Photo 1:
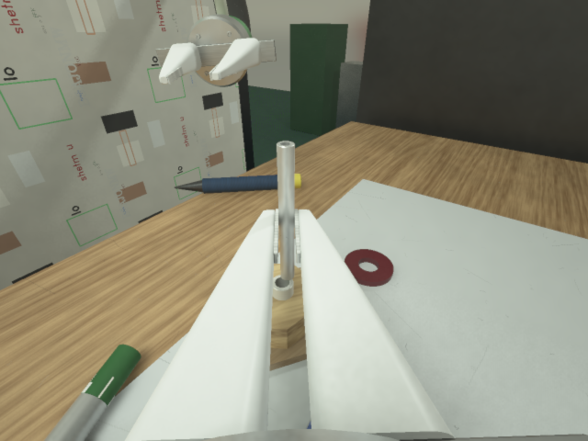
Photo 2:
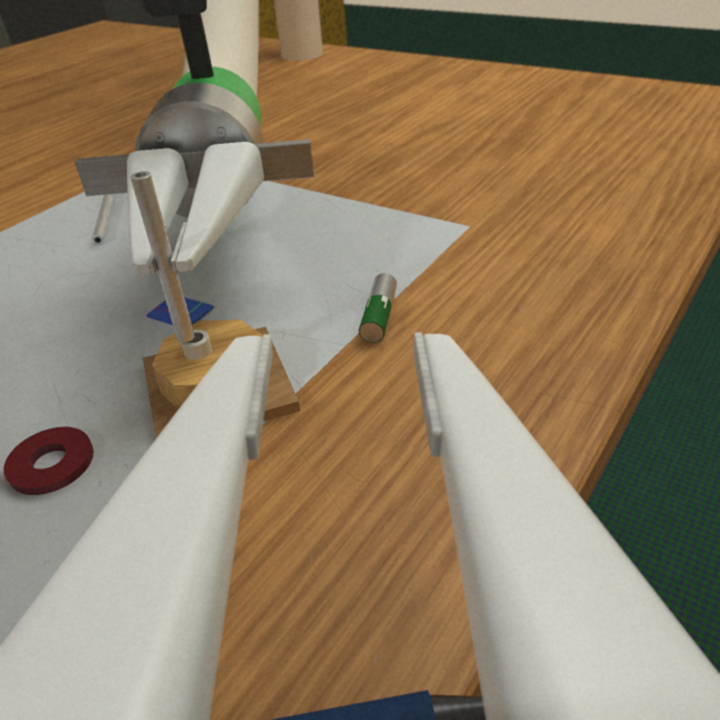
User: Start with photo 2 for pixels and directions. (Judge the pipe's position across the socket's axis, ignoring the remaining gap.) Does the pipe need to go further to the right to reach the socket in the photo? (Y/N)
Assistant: Y

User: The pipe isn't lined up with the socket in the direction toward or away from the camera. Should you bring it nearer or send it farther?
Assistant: Farther

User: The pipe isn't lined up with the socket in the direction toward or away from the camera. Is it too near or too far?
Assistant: Too near

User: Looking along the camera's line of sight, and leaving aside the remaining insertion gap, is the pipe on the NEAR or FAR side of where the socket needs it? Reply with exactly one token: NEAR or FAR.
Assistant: NEAR
